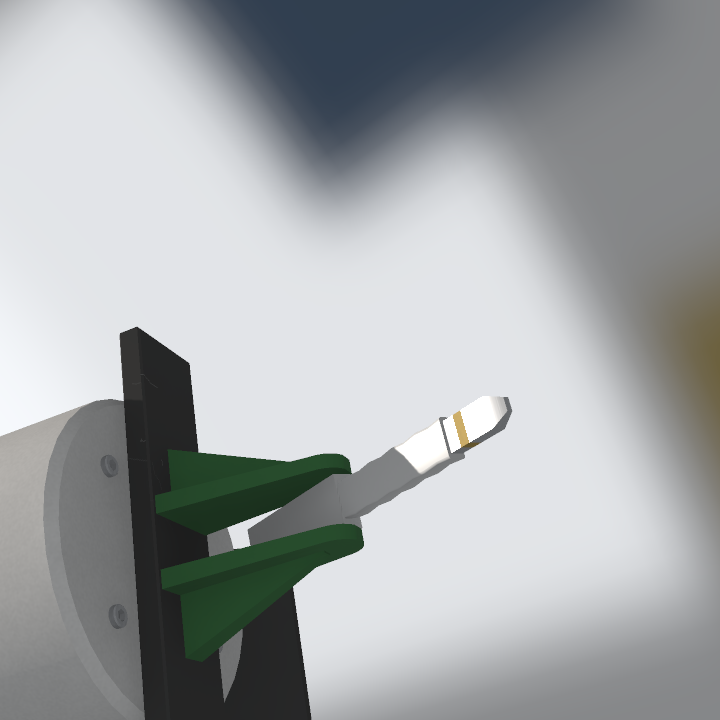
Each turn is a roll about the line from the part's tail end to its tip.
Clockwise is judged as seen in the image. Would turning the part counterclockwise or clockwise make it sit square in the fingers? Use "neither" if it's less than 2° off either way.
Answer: clockwise
